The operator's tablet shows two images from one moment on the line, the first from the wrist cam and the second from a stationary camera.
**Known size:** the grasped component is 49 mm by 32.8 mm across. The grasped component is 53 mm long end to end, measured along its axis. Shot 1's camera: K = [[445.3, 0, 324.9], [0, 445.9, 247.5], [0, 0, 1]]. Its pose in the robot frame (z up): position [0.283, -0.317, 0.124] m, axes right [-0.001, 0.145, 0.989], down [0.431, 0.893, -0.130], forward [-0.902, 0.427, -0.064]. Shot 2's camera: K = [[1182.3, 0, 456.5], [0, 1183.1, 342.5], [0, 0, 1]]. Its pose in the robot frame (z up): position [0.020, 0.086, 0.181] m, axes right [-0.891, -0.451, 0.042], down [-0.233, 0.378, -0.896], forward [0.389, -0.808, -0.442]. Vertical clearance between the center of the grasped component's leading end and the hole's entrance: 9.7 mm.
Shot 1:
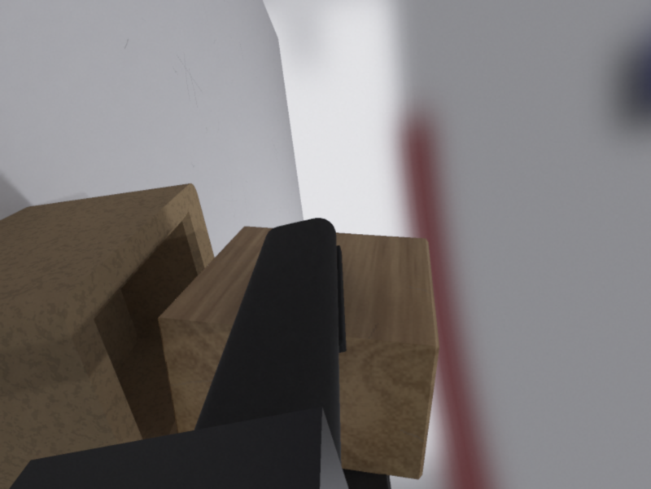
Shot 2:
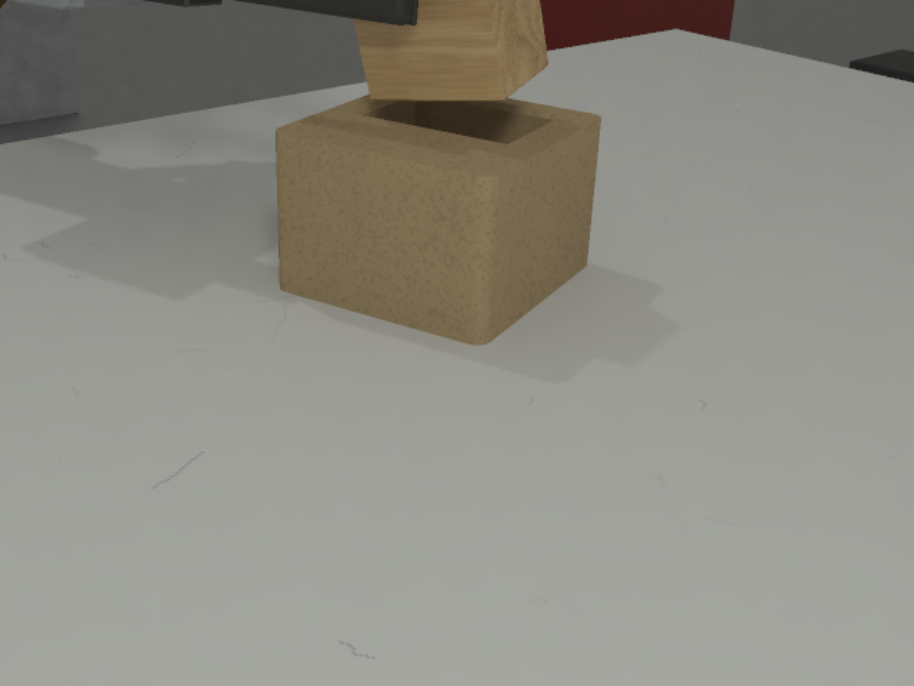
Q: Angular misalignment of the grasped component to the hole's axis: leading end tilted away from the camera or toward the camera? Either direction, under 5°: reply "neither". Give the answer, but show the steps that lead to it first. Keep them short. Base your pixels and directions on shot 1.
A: If it were straight, the grasped component would be seen about 71° from end-on
It's seen about 68° from end-on
Its back end leans 71 - 68 = 3° toward the camera, so its leading end points away from the camera
Answer: neither
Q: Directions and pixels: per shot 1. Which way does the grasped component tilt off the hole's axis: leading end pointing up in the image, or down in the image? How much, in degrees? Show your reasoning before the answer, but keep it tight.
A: Leading end at (214, 319)
50 mm back along its center line: (413, 340)
If it were straight, that would be at (410, 295)
The difference has a component of 44.2 px down in the image
At about 4.19 px/mm, that's 44.2 / 4.19 = 10.5 mm
Its back end leans asin(10.5 / 50) = 12° that way, so its leading end points up in the image
Answer: up, 12°
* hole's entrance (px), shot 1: (177, 325)
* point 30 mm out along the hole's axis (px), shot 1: (292, 311)
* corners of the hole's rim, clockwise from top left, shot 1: (188, 219), (219, 329), (162, 471), (101, 320)
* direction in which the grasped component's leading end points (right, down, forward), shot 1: [-0.99, -0.07, 0.15]
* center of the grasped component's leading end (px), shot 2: (459, 84)
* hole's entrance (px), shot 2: (457, 113)
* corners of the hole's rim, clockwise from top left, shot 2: (355, 111), (416, 88), (557, 114), (504, 141)
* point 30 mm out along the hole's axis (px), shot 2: (461, 20)
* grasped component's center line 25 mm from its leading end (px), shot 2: (446, 7)
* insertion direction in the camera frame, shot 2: [-0.04, 0.90, 0.44]
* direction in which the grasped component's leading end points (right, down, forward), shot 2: [0.17, 0.86, 0.48]
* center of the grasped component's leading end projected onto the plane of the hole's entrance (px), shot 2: (458, 113)
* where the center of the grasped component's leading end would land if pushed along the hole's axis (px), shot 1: (177, 324)
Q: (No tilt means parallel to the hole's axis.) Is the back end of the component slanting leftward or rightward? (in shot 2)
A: It slants leftward.
